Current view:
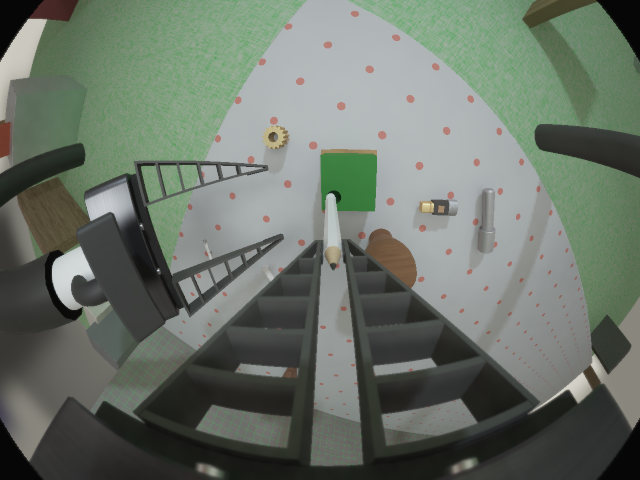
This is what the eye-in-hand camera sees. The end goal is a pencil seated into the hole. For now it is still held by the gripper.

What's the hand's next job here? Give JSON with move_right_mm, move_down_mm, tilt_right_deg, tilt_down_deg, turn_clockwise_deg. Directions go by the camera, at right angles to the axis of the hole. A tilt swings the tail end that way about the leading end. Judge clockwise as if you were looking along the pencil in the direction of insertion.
{"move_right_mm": 3.1, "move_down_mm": 0.7, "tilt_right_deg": -5, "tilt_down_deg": 3, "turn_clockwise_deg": 0}
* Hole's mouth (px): (333, 197)
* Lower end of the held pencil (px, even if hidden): (330, 197)
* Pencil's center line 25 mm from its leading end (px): (330, 203)
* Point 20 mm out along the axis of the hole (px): (332, 202)
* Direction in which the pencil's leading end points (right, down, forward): [0.04, -0.38, 0.92]
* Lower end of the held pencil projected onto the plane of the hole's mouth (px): (330, 196)
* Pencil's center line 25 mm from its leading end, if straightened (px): (328, 204)
